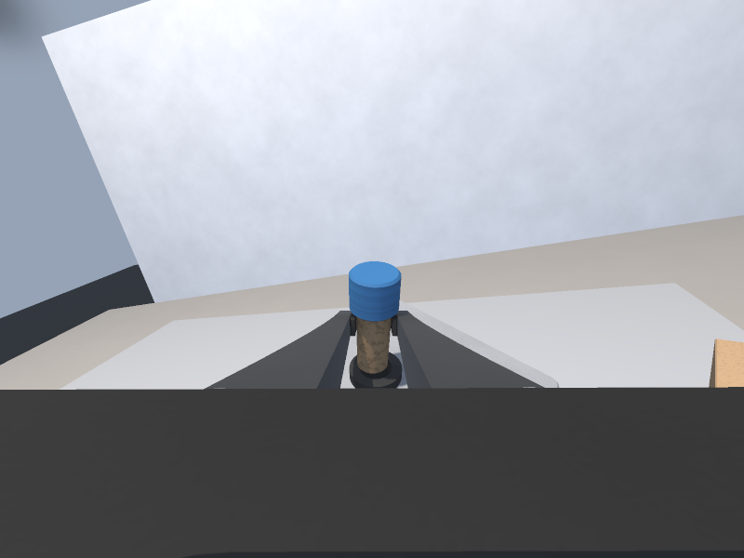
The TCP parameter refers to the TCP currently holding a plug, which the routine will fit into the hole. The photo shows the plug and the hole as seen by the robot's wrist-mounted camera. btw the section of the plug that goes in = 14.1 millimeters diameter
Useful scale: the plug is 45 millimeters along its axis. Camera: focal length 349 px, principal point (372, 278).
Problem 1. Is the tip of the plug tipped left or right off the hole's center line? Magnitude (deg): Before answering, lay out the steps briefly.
Tip at (372, 362)
30 mm back along its center line: (374, 305)
If it were straight, that would be at (372, 305)
The difference has a component of 2.1 px right
At about 2.52 px/mm, that's 2.1 / 2.52 = 0.8 mm
Its tail end leans asin(0.8 / 30) = 2° that way, so its tip points left
Answer: Left, 2°
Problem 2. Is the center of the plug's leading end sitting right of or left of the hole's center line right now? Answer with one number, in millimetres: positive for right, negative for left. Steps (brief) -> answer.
Tip at (372, 362), hole at (375, 366)
Gap along the axis ≈ 4.0 mm
Pushed straight in, it lands at (372, 369)
Its miss has a component of 3.1 px left
Scale that way ≈ 2.24 px/mm
Offset = 3.1 / 2.24 = 1.4 mm
Answer: -1.4
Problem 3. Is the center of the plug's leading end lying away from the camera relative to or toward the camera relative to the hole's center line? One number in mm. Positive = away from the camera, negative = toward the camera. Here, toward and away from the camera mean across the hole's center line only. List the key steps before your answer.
Tip at (372, 362), hole at (375, 366)
Gap along the axis ≈ 4.0 mm
Pushed straight in, it lands at (372, 369)
Its miss has a component of 2.2 px toward the camera
Scale that way ≈ 1.6 px/mm
Offset = 2.2 / 1.6 = 1.4 mm
Answer: -1.4
